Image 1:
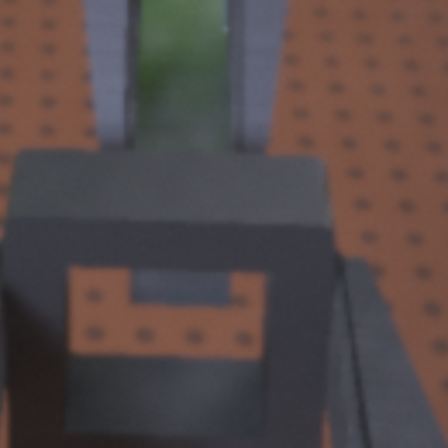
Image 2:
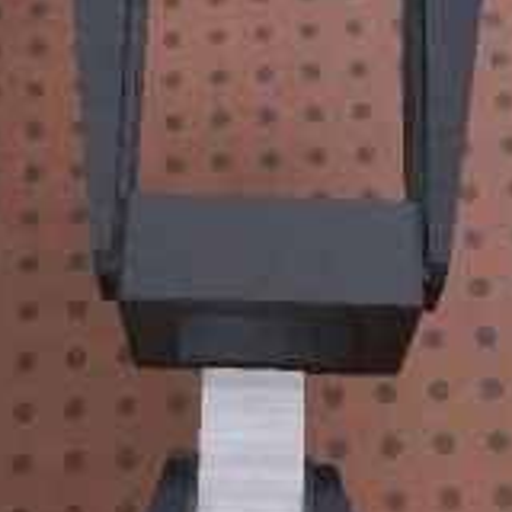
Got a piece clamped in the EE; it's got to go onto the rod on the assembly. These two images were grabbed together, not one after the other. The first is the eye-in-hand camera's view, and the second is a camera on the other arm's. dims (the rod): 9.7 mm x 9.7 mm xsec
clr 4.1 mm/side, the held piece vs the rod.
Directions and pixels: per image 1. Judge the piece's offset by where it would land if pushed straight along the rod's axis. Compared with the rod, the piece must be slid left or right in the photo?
Right

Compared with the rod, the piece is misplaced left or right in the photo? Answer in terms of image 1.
Left

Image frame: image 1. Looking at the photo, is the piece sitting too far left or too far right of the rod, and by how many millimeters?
Too far left, 1 mm

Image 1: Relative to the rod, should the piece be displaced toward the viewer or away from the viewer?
Away from the viewer

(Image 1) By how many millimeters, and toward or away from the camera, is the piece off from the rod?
1 mm toward the camera.

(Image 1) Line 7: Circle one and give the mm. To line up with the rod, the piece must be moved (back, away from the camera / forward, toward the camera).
Back, away from the camera, 1 mm
